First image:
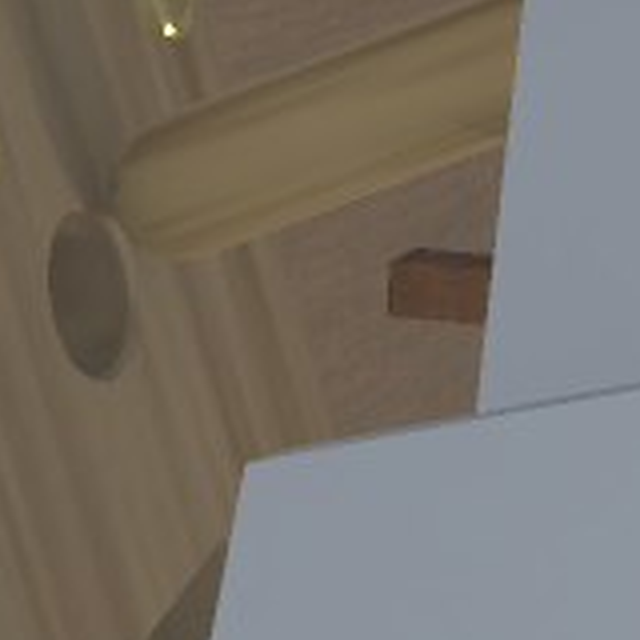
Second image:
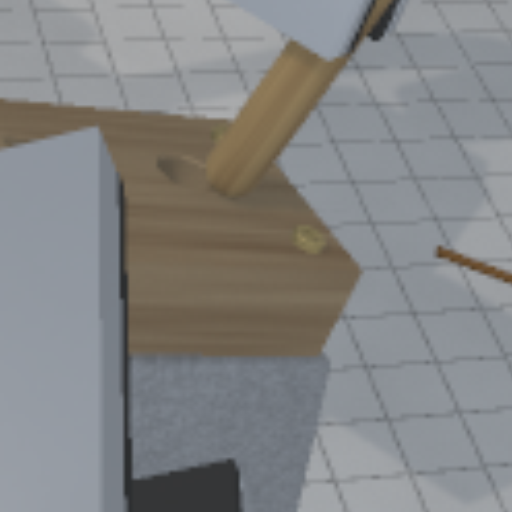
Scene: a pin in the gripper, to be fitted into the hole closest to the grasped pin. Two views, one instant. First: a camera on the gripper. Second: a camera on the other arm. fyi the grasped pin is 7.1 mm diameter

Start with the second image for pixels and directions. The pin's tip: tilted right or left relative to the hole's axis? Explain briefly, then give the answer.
Tip at (219, 189)
20 mm back along its center line: (306, 68)
If it were straight, that would be at (281, 53)
The difference has a component of 28.2 px right
At about 8.41 px/mm, that's 28.2 / 8.41 = 3.4 mm
Its back end leans asin(3.4 / 20) = 10° that way, so its tip points left
Final answer: Left
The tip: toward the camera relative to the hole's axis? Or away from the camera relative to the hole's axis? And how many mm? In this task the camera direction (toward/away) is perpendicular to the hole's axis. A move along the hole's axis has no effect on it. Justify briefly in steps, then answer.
The second image: tip at (219, 189), hole at (188, 172)
The first image: tip at (120, 210), hole at (96, 290)
Let g be the gap along the axis, d the offset away from the second image's camera, and s the offset to the right in the second image
s ≈ 4.4 mm
In the second image it looks -0.4 mm out along the axis: 0.89 g + 0.45 d = -0.4
In the first image it looks 1.7 mm out along the axis: 0.87 g - 0.45 d + 0.18 s = 1.7
Solving: g = 0.3 mm, d = -1.5 mm
Final answer: Toward, 1.5 mm
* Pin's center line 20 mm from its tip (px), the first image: (494, 67)
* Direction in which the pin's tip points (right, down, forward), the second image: [-0.48, 0.74, 0.47]
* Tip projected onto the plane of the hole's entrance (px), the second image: (218, 191)
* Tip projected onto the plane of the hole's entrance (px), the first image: (115, 211)
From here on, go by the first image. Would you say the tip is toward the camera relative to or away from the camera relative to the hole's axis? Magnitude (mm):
Away, 3.0 mm
